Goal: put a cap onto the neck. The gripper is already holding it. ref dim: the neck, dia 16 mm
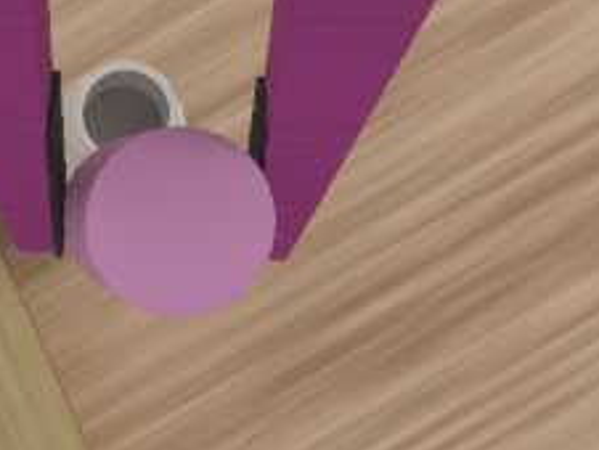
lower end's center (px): [141, 216]
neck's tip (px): [126, 113]
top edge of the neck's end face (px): [126, 60]
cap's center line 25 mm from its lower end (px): [179, 222]
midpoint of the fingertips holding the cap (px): [153, 229]
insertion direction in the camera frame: [-0.05, 0.02, 1.00]
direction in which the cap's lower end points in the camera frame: [-0.16, -0.04, 0.99]
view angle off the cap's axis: 10°

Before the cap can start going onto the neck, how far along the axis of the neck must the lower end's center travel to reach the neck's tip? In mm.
Hard to tell when looking along the axis: about 23 to 43 mm. A side view would settle it.
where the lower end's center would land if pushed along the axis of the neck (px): [131, 224]
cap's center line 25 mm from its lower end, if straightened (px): [153, 206]

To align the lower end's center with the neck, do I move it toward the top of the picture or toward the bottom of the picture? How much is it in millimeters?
up, 17 mm

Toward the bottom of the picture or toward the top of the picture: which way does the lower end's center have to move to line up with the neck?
up

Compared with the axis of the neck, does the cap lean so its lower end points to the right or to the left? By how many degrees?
left, 6°

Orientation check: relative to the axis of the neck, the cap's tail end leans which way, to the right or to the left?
right

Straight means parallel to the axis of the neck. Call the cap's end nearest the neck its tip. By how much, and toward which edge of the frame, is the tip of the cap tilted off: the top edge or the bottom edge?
4° toward the top edge

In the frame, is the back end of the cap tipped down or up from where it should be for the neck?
down
